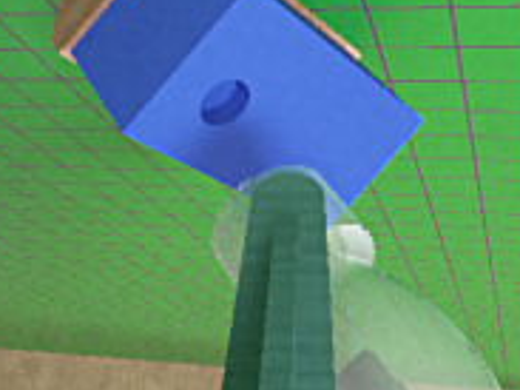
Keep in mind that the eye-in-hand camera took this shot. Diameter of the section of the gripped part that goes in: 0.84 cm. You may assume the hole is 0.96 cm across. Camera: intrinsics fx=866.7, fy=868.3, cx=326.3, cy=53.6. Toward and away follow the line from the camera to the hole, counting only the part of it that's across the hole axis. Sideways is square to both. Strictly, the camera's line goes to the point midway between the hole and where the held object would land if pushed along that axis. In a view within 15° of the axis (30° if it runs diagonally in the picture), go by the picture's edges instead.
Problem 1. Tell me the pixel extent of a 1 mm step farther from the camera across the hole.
4.1

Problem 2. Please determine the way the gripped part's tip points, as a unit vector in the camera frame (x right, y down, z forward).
[-0.52, -0.51, 0.68]

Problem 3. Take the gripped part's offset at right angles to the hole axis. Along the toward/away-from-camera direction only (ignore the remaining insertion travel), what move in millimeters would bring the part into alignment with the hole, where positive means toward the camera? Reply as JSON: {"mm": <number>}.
{"mm": -3.3}

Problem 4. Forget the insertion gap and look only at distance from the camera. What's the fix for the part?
Move it away from the camera.

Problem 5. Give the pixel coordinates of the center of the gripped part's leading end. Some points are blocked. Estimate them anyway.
(254, 195)

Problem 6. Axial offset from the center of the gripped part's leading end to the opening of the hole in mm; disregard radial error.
22.8 mm

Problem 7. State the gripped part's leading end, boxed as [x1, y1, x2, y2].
[230, 174, 277, 216]

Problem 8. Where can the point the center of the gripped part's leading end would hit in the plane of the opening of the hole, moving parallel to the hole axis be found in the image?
(190, 112)

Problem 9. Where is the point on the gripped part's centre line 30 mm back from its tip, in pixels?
(363, 341)

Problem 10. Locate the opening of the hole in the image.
(225, 102)

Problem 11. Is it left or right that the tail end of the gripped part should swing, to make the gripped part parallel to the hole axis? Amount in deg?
right, 1°
